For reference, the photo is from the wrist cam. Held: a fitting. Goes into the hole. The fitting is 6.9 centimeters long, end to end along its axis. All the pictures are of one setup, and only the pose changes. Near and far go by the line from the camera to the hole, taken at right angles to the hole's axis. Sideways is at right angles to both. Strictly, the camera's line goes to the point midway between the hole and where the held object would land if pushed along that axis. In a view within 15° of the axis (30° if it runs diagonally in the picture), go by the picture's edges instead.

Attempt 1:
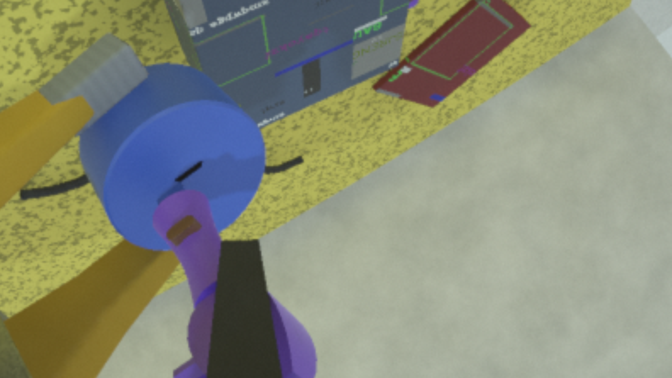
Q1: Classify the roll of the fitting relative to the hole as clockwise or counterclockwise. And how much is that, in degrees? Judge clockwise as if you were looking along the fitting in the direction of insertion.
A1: Counterclockwise, 6°
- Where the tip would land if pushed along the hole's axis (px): (167, 188)

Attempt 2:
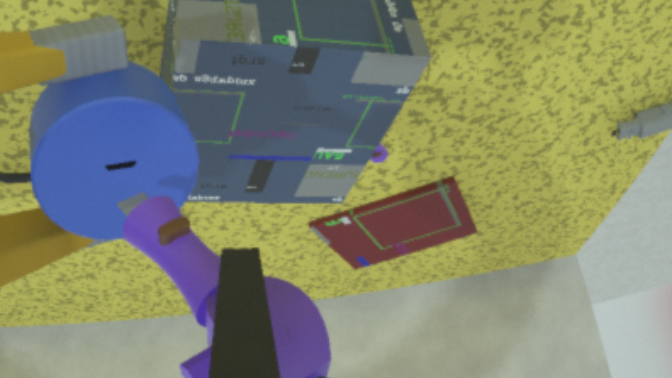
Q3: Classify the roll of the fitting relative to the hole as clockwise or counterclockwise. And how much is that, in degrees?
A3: Counterclockwise, 2°
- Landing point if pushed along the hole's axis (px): (121, 165)

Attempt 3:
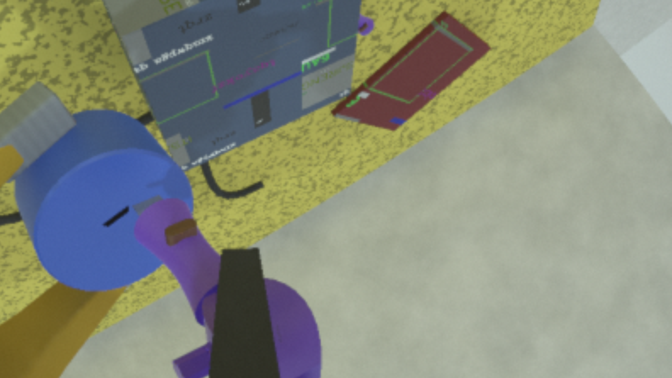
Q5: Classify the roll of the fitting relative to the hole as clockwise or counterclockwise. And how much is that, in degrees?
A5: Clockwise, 21°
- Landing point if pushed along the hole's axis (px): (135, 187)

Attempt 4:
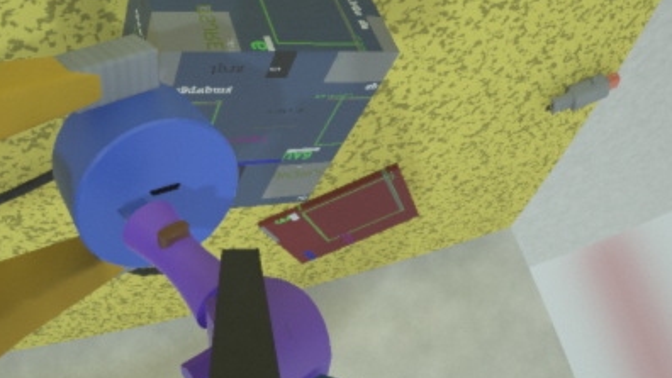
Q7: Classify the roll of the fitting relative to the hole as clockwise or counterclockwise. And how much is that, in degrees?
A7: Counterclockwise, 2°
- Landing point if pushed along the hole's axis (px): (126, 199)

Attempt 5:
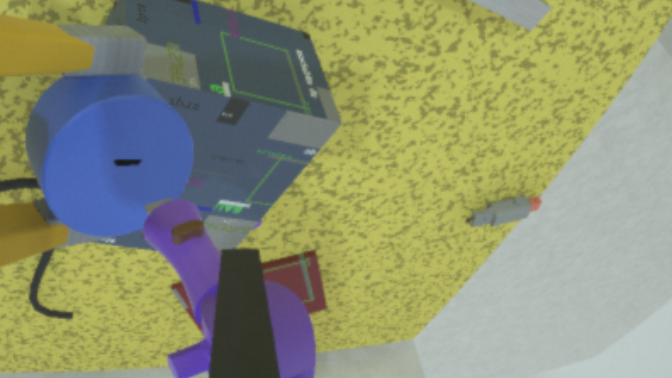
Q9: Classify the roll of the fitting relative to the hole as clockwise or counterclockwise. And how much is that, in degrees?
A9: Counterclockwise, 17°
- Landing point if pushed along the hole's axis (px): (128, 162)

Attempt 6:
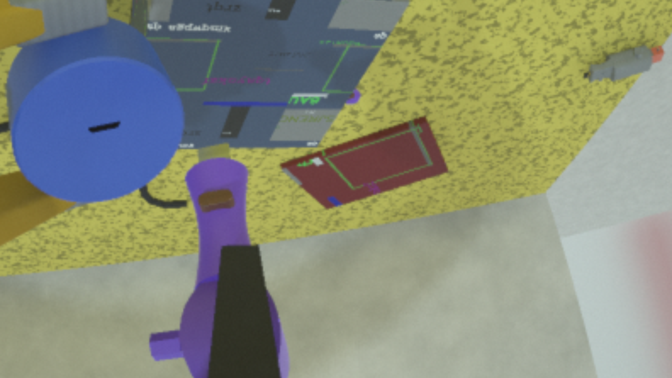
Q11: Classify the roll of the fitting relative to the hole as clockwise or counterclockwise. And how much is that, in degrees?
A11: Counterclockwise, 13°
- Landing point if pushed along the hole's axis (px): (193, 111)

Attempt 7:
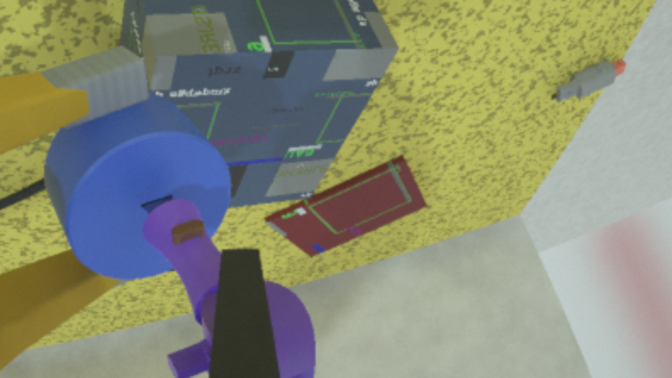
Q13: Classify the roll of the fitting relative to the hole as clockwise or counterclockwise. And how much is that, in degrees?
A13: 0°
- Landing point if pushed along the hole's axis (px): (157, 202)

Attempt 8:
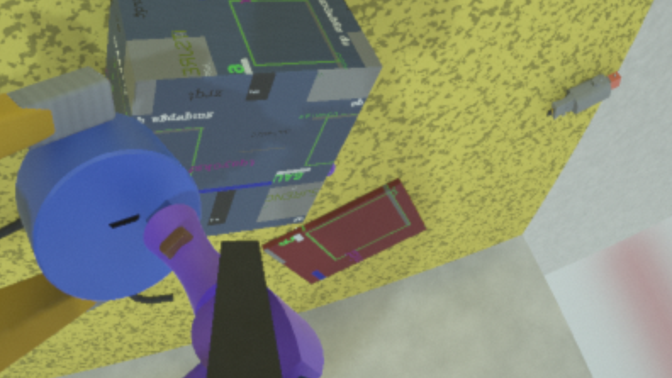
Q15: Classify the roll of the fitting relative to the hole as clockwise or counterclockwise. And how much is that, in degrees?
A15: Counterclockwise, 31°
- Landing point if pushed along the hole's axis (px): (156, 210)
